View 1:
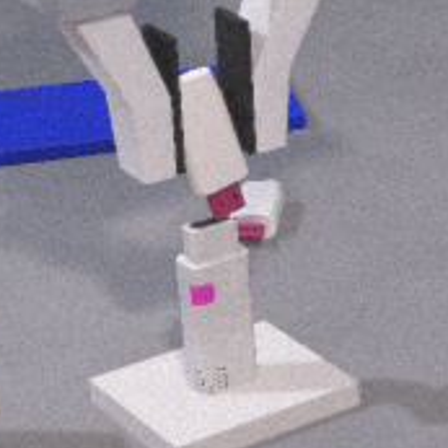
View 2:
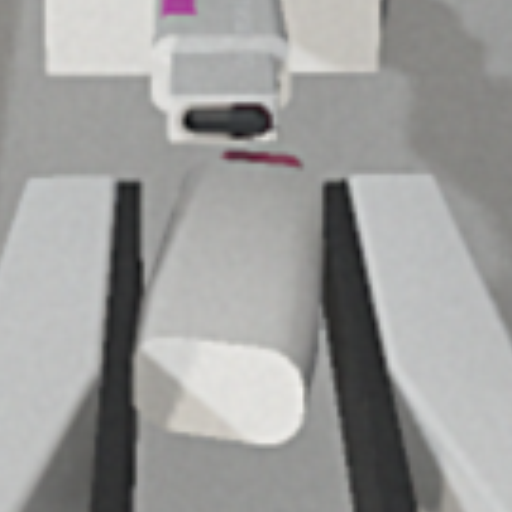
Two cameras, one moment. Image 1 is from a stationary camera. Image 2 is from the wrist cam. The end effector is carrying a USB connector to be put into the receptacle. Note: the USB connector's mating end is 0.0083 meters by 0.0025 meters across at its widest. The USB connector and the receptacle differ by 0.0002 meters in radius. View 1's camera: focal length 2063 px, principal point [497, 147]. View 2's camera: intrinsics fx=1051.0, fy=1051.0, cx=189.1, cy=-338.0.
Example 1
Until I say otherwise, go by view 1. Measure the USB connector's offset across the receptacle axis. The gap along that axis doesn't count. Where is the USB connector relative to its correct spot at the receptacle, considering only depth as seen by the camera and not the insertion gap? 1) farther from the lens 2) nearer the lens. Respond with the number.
2
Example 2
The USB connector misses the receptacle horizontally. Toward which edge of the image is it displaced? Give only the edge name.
right
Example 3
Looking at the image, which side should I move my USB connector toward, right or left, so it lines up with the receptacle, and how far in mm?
Left, 5 mm
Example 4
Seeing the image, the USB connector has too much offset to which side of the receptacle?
The right
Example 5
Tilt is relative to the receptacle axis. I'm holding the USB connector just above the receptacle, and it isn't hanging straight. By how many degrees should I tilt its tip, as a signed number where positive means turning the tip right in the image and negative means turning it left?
-13.9°
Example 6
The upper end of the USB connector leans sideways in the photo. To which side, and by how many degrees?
Left, 13.9°
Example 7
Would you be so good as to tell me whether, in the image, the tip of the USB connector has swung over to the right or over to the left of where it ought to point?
It has swung 13.9° over to the right.
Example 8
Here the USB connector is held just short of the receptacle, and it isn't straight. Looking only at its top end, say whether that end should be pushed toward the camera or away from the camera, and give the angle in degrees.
Toward the camera, 4.7°
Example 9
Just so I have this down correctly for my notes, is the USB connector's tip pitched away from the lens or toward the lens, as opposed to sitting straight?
Toward
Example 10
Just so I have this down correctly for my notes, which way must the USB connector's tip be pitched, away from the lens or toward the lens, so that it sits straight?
Away
